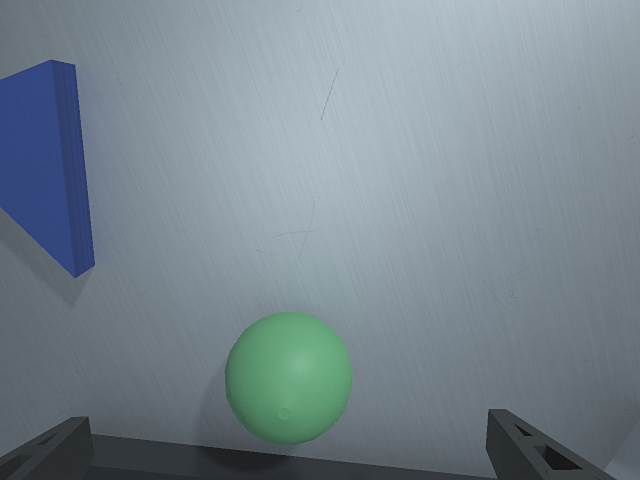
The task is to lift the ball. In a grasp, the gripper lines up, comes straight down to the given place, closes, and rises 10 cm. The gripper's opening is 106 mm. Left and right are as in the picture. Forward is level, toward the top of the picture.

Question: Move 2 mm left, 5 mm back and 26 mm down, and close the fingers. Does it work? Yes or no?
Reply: No
